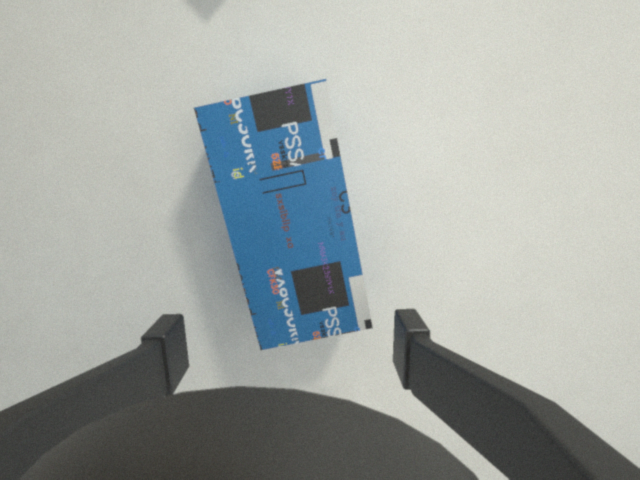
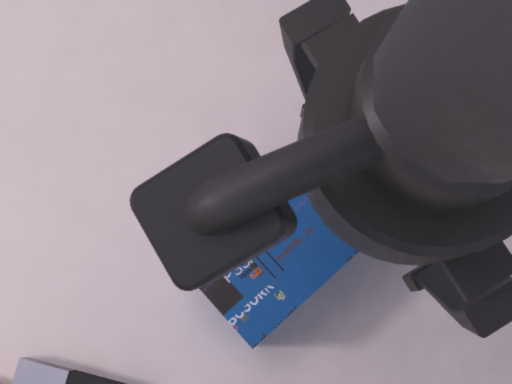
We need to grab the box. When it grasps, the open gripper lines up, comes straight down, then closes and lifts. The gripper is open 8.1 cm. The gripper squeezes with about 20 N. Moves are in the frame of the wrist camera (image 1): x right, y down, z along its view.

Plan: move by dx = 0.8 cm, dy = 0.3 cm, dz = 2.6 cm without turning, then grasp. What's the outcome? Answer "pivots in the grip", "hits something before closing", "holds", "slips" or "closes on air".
holds

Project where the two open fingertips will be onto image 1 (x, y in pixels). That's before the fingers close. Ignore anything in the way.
(225, 331) and (398, 327)

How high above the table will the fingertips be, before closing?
2.7 cm

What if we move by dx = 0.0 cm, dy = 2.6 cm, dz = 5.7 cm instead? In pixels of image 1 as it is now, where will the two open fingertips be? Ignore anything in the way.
(226, 358) and (371, 355)

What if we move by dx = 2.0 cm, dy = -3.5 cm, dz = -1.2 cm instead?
(229, 251) and (454, 247)

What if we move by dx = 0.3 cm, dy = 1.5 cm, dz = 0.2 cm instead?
(197, 377) and (400, 372)

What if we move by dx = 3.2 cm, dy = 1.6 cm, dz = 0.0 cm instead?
(269, 381) and (474, 376)

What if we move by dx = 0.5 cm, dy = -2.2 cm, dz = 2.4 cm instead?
(217, 278) and (392, 275)

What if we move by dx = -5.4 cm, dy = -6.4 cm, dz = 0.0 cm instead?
(50, 178) and (257, 175)

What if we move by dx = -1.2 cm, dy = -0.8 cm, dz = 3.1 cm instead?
(187, 306) and (355, 302)
